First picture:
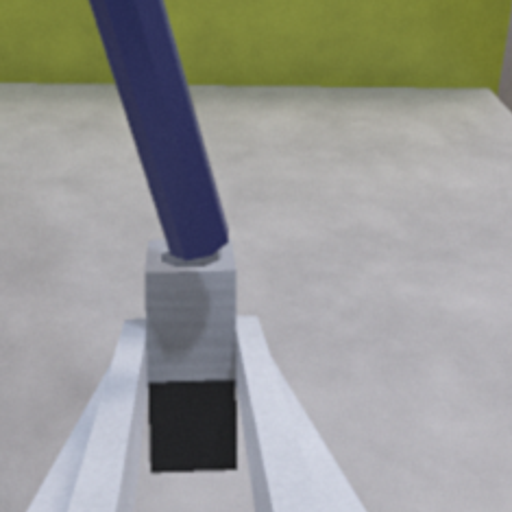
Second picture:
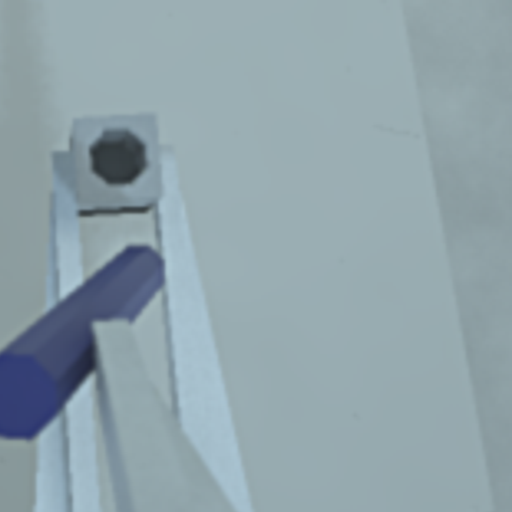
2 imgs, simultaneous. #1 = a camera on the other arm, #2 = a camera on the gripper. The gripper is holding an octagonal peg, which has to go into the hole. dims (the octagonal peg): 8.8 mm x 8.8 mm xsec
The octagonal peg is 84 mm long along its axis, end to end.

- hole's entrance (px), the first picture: (190, 254)
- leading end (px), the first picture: (199, 242)
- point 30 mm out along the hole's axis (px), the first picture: (187, 84)
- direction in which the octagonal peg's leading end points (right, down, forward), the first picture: [0.25, 0.90, 0.37]
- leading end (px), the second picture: (139, 270)
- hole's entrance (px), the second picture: (118, 156)
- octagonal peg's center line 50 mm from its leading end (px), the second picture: (80, 330)
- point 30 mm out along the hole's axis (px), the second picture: (130, 133)
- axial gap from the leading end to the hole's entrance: 10 mm
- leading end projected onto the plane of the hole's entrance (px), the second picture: (135, 272)
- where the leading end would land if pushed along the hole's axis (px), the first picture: (200, 305)
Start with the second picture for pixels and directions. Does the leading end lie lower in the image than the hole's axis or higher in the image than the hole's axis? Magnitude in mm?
lower, 21 mm
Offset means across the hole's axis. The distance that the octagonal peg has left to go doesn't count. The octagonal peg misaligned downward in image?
Yes
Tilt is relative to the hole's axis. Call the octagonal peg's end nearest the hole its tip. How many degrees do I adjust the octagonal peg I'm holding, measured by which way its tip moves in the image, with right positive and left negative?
-13.6°
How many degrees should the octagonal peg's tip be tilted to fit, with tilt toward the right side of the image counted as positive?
-13.6°
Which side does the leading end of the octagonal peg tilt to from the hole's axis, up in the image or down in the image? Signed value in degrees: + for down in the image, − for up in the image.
-10.7
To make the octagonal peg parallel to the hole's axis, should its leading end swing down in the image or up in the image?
down
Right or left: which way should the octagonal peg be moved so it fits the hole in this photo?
left
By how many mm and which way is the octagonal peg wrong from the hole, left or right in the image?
3 mm right
